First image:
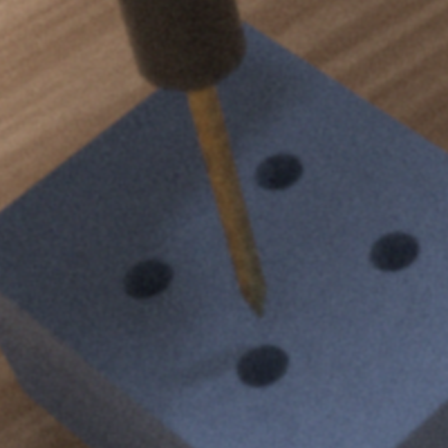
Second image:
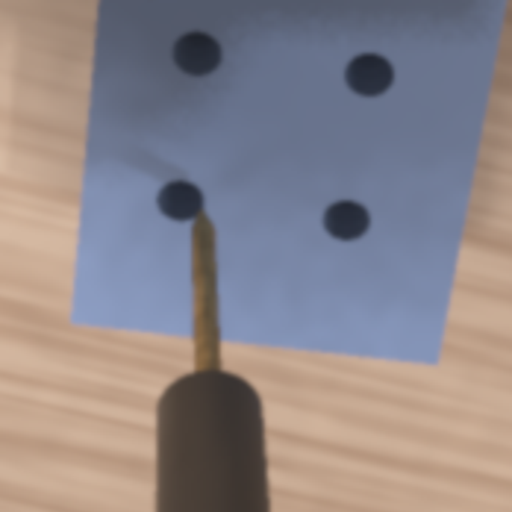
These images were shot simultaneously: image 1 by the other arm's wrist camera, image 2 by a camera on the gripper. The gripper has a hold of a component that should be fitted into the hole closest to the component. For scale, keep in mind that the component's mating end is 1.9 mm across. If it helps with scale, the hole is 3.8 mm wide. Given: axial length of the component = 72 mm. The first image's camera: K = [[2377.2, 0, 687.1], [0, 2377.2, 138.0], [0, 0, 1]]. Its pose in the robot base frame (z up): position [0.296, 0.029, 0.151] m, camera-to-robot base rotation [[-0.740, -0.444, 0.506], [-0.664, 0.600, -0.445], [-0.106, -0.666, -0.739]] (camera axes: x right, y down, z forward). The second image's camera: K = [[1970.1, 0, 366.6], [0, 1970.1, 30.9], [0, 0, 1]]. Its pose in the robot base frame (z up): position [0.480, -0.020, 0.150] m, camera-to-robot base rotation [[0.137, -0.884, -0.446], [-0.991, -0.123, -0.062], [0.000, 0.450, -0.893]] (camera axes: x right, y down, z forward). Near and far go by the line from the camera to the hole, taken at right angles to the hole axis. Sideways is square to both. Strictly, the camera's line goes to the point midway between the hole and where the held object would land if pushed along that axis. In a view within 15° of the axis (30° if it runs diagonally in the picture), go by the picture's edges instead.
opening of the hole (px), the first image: (262, 365)
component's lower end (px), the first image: (260, 317)
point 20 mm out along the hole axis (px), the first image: (189, 183)
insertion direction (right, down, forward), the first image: [0.11, 0.67, 0.74]
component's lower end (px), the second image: (202, 209)
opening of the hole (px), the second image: (180, 201)
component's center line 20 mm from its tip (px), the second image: (207, 366)
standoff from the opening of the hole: 2.9 mm
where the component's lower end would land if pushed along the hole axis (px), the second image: (205, 190)
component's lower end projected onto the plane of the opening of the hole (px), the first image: (270, 341)
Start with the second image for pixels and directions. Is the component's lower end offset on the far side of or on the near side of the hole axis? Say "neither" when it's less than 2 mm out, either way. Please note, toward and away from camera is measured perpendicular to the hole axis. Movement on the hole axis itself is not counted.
neither
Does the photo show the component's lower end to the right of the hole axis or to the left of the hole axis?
right
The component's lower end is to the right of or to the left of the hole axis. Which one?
right
